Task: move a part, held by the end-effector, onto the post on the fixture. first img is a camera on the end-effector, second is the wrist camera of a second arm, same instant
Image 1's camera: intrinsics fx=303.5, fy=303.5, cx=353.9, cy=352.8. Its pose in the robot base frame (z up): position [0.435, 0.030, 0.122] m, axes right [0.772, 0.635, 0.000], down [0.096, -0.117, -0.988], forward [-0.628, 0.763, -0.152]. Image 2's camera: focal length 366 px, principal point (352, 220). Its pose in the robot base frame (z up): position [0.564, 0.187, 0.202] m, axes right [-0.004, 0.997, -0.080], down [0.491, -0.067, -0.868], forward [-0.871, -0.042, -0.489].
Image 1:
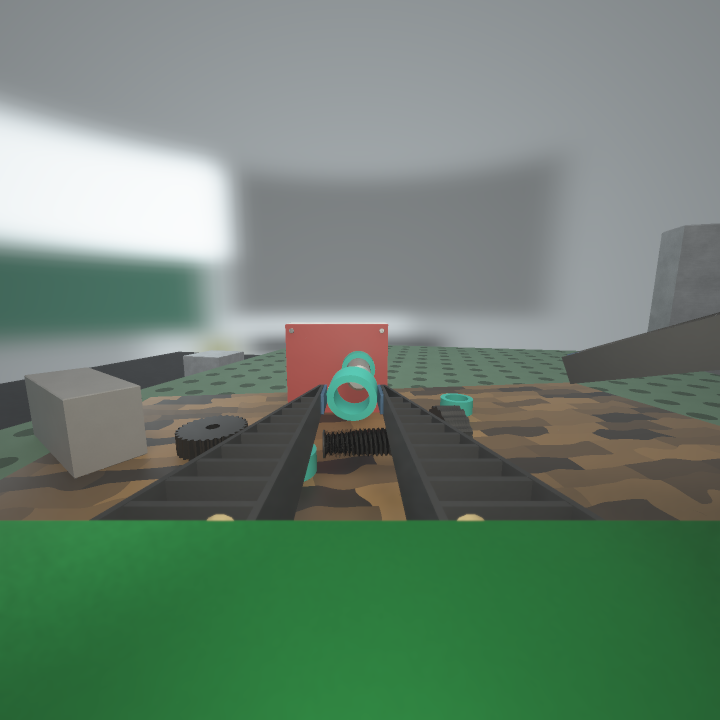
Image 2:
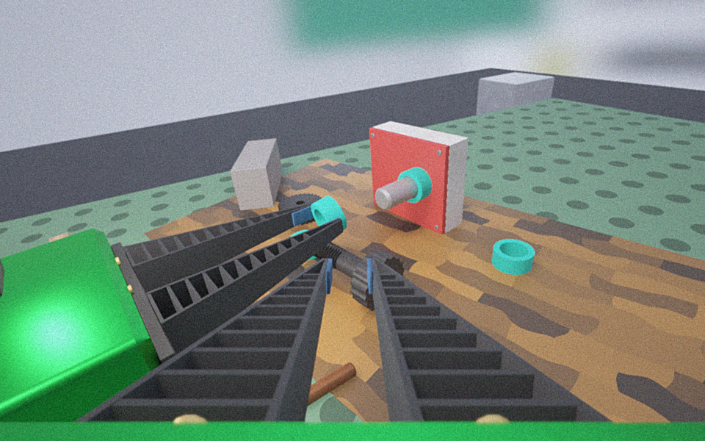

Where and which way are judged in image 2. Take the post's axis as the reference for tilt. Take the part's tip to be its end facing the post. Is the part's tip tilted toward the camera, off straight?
Yes.
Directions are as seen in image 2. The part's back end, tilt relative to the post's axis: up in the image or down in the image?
Down
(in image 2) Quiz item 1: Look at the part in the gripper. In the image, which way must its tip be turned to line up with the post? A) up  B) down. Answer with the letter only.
B
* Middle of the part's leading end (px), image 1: (354, 388)
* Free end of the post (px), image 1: (358, 378)
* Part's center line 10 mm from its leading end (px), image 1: (352, 396)
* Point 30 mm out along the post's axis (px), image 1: (359, 389)
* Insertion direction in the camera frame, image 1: [0.00, -0.15, 0.99]
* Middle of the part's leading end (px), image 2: (336, 212)
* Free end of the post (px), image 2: (381, 200)
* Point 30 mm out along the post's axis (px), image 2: (352, 213)
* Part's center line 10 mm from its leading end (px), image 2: (325, 219)
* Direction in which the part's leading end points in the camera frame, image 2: [0.81, -0.48, 0.35]
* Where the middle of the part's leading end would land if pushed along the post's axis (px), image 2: (378, 193)
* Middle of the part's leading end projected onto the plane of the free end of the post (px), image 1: (354, 372)
